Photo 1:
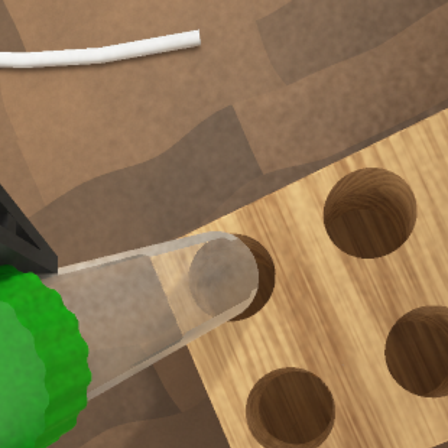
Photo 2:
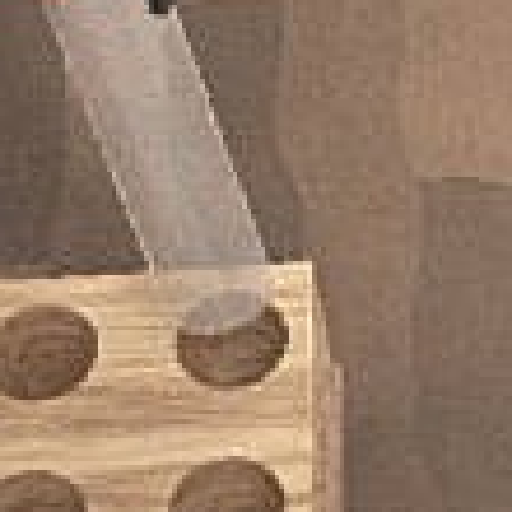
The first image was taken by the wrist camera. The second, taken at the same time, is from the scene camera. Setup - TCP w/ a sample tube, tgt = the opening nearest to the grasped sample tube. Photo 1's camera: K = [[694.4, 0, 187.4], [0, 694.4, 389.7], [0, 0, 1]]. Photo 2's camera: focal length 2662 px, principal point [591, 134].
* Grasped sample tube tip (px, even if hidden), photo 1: [217, 275]
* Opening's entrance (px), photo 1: [231, 277]
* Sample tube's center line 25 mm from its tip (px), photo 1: [183, 289]
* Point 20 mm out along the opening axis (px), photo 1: [222, 266]
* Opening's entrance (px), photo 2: [231, 340]
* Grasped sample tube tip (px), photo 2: [223, 302]
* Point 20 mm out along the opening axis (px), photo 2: [220, 295]
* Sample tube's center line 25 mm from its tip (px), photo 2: [192, 220]
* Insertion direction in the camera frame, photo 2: [0.03, 0.59, 0.81]
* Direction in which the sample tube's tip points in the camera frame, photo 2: [0.22, 0.80, 0.55]
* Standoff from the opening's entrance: 13 mm
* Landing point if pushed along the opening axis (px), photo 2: [231, 330]
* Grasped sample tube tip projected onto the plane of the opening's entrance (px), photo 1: [223, 282]
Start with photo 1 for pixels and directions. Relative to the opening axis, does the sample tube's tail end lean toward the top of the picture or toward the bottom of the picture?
Down
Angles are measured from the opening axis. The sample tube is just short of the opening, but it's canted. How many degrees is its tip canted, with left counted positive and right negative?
-13°
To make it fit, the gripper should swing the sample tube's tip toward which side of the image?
Left
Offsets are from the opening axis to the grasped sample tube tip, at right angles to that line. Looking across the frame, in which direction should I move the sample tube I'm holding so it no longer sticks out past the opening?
To the right.
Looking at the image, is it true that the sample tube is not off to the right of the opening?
Yes
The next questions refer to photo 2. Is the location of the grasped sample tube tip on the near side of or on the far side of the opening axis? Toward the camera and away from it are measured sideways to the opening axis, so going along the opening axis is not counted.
Far side
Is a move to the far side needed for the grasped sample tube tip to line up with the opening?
No
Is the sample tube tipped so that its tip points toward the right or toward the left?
Its tip points toward the right.
